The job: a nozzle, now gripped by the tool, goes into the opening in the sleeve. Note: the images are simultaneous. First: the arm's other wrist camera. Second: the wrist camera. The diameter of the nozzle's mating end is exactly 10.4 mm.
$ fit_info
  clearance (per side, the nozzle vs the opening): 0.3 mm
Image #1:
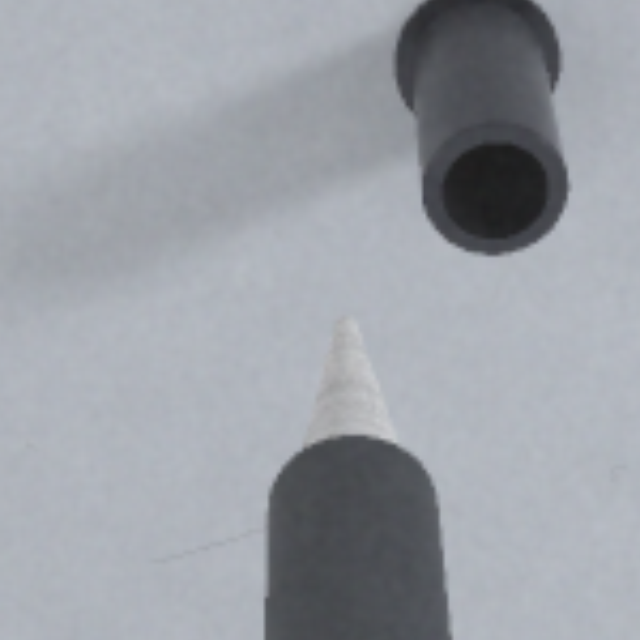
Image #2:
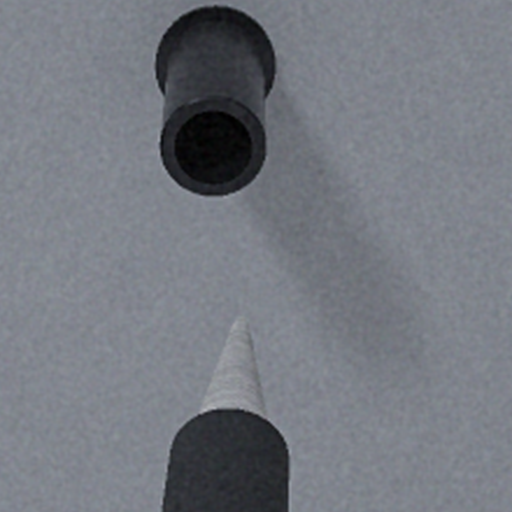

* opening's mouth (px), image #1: (495, 191)
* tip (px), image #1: (346, 326)
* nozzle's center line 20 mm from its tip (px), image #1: (349, 430)
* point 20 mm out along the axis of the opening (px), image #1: (508, 283)
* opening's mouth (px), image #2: (213, 148)
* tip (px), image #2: (240, 324)
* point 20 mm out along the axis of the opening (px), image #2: (211, 207)
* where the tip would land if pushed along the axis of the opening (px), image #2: (240, 246)
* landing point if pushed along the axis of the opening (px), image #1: (344, 212)
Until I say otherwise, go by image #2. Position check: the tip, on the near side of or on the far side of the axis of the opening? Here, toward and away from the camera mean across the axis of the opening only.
far side
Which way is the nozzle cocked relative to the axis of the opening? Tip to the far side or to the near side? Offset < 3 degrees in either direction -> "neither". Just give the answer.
neither
